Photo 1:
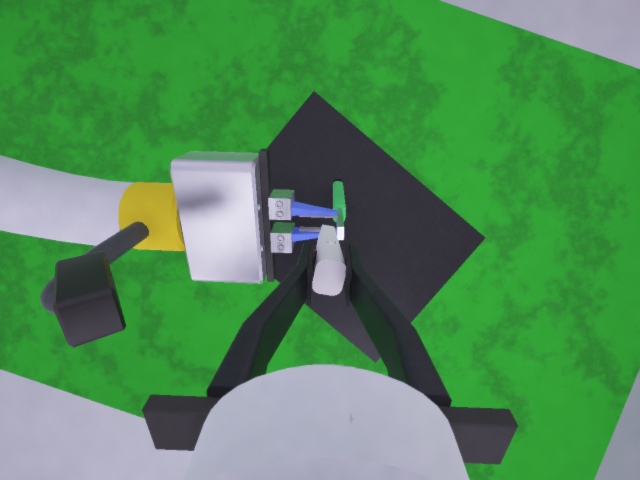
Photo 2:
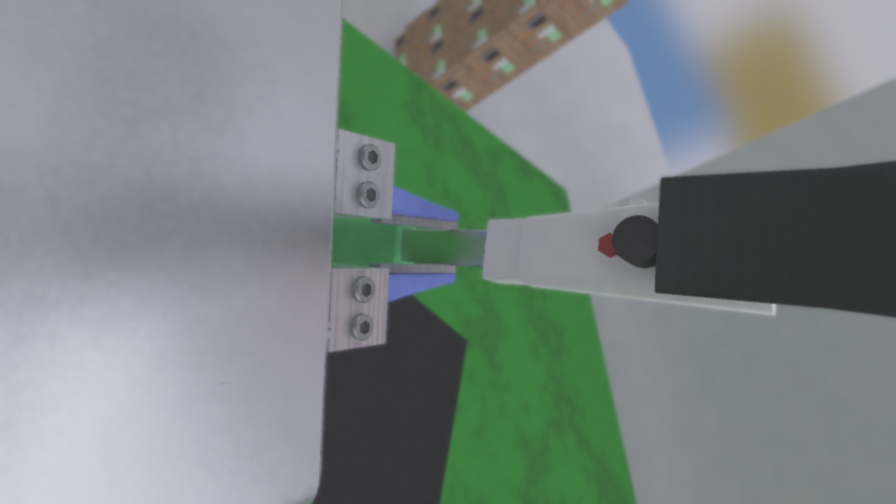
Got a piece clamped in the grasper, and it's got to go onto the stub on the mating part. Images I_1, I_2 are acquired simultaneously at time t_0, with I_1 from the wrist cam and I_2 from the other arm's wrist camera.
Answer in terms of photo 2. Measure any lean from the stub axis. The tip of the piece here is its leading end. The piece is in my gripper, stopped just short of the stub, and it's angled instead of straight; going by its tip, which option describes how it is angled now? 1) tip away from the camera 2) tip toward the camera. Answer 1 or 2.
2

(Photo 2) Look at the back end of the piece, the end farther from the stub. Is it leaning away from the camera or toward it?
Away

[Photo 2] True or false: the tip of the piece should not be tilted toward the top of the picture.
False

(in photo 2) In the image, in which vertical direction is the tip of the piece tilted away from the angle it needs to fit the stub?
Down

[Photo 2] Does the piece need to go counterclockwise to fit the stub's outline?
Yes

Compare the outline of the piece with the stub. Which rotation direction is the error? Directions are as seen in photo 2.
Clockwise

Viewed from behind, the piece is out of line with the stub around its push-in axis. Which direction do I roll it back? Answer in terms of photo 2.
Counterclockwise

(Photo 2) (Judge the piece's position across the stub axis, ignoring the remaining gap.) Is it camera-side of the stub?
Yes.

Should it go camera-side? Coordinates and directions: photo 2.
No.

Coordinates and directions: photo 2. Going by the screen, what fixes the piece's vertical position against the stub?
Bring it higher

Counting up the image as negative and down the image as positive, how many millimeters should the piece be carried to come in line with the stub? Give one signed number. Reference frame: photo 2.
-0.8 mm

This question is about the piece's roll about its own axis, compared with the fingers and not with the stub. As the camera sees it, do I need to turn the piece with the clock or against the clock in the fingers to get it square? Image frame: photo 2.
against

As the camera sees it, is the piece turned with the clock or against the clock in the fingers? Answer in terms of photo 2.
with
